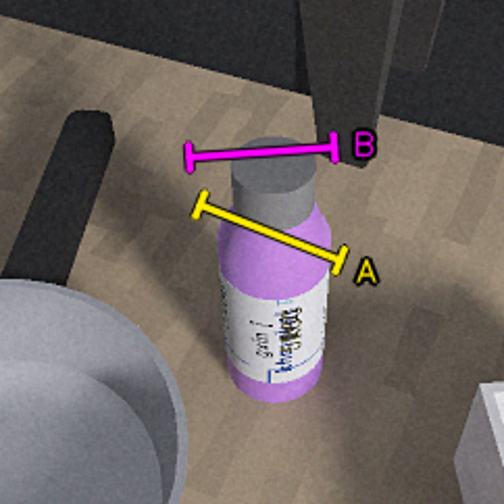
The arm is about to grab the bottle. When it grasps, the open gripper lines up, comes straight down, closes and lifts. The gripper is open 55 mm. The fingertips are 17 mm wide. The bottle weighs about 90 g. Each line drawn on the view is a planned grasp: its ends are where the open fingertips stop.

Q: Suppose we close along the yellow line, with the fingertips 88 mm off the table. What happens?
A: It's held firmly, and lifts cleanly.
